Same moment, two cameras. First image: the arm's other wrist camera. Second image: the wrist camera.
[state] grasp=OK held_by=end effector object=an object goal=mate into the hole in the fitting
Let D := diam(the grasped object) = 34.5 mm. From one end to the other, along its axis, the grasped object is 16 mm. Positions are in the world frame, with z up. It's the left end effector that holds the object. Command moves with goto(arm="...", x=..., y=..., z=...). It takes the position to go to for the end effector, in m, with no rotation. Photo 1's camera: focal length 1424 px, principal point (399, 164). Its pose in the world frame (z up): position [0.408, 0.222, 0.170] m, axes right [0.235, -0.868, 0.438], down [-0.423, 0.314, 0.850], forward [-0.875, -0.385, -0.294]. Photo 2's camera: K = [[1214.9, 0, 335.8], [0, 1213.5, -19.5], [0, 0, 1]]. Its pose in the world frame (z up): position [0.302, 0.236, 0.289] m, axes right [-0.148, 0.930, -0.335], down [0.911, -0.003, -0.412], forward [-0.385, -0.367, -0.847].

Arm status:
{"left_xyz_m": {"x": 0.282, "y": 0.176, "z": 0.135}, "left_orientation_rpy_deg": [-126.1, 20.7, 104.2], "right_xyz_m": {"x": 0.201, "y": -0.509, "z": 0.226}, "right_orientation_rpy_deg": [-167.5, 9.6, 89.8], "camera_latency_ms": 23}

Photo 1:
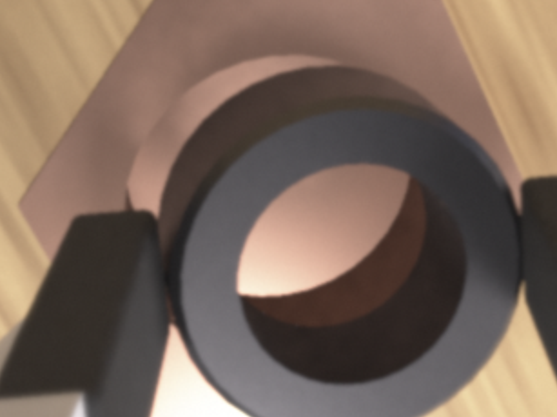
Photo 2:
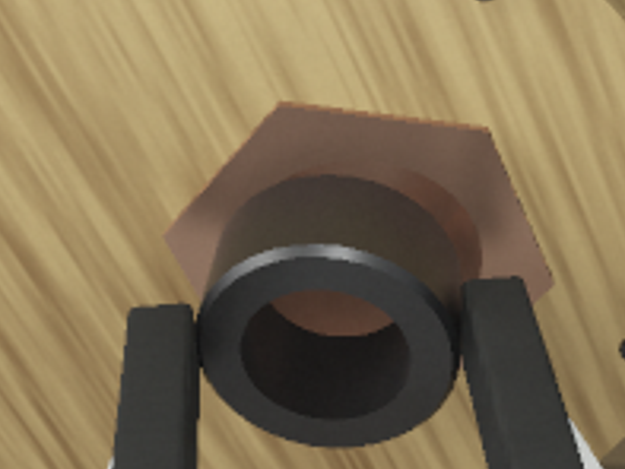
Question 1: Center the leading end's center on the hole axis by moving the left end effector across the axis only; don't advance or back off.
goto(arm="left", x=0.282, y=0.179, z=0.134)
